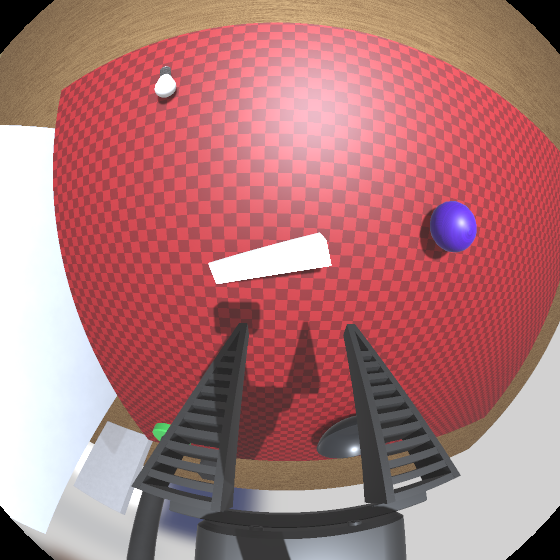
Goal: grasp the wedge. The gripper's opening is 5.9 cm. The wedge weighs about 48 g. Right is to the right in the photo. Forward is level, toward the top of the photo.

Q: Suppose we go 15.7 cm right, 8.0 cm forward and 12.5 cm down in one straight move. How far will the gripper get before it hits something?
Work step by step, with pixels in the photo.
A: Path of the gripper's tip: [297, 330] to [423, 203]
Height above the table: 10.7 cm to -1.8 cm
After 14.8 cm, a finger hits the ball at [441, 229].
Answer: About 14.8 cm
